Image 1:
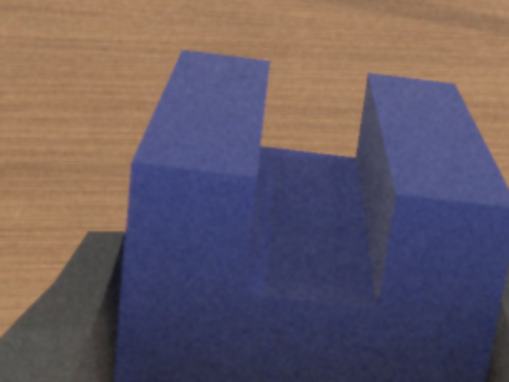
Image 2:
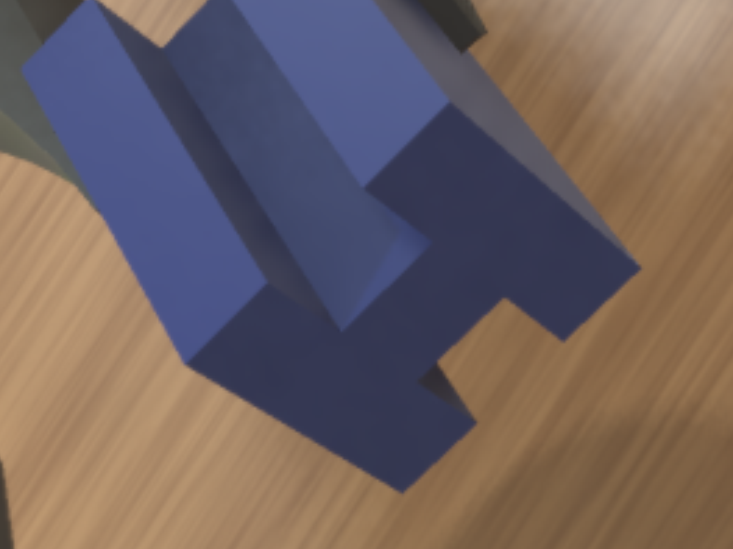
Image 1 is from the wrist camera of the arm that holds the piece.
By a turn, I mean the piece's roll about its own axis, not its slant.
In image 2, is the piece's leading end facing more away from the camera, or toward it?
toward
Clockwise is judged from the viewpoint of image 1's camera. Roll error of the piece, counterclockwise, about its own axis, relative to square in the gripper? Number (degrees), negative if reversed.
-7
